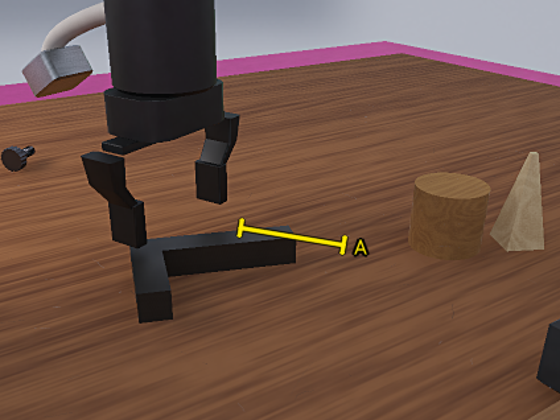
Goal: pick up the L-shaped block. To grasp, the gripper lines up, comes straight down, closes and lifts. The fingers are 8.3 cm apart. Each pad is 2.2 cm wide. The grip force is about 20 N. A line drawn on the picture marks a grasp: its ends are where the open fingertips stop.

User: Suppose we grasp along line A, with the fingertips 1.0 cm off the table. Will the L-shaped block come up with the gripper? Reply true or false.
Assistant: false
